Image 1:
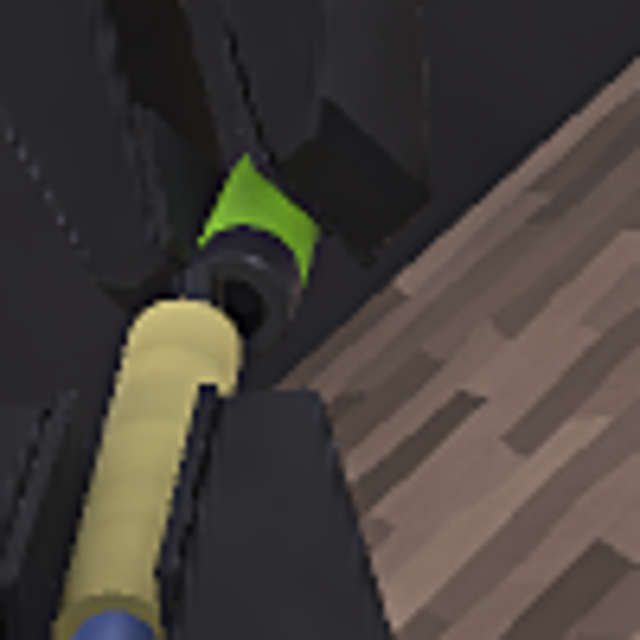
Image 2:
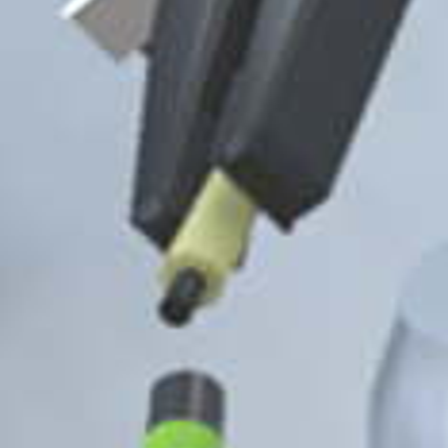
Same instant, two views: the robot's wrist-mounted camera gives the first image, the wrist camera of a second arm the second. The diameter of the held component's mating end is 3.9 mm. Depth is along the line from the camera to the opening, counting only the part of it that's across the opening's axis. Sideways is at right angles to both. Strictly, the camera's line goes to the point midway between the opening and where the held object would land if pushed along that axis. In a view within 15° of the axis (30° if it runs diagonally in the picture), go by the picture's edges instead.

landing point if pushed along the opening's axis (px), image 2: (168, 369)
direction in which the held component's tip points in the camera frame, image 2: [-0.15, 0.51, -0.85]
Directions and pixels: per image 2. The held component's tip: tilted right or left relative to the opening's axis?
left
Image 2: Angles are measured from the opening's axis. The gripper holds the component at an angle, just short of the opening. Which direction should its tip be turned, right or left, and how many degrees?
Right, 12 degrees
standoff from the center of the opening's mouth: 9 mm
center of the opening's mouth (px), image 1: (233, 310)
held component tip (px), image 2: (174, 313)
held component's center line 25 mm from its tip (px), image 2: (231, 202)
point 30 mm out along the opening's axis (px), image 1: (176, 459)
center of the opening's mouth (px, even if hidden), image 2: (188, 394)
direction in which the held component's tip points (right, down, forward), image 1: [0.02, -0.48, 0.88]
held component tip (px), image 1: (197, 292)
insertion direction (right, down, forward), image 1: [0.01, -0.24, 0.97]
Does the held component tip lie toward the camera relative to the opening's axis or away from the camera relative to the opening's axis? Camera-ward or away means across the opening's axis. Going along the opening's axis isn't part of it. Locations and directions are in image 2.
toward
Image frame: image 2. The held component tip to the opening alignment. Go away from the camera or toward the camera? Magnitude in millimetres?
away, 3 mm
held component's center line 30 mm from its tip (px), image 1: (133, 571)
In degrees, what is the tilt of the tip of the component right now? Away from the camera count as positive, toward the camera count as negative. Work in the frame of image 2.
-9°
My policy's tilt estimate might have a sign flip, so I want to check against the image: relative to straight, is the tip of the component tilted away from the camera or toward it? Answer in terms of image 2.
The tip is tilted toward the camera.
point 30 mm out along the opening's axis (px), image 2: (205, 212)
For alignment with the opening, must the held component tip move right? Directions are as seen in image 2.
yes
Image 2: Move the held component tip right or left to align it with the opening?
right
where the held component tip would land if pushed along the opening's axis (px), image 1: (212, 256)
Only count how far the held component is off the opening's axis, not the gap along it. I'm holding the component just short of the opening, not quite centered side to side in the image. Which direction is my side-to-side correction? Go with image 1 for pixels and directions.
Rightward.
